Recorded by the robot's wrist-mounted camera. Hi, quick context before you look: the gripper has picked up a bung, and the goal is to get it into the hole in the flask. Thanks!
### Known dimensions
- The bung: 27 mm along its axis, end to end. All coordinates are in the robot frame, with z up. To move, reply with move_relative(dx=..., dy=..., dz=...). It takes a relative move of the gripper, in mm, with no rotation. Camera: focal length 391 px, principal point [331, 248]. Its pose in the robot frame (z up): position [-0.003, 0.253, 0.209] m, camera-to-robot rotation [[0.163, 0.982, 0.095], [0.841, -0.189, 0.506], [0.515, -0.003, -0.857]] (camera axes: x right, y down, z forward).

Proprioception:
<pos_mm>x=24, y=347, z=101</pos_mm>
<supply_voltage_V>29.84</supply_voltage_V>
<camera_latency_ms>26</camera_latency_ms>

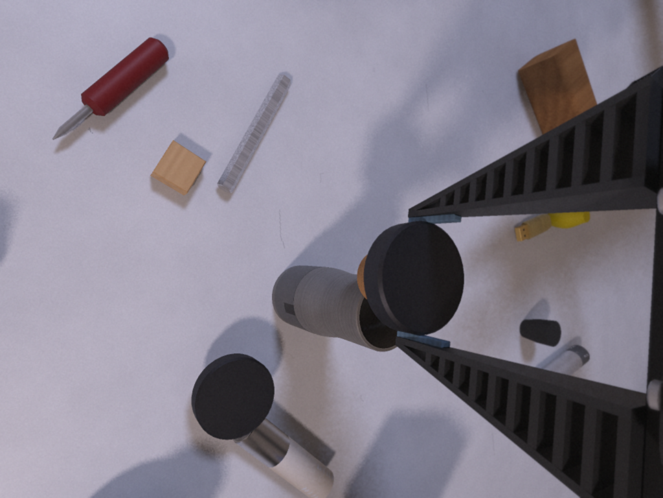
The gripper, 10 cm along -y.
move_relative(dx=0, dy=-100, dz=0)

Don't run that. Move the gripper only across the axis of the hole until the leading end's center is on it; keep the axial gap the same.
move_relative(dx=17, dy=4, dz=0)
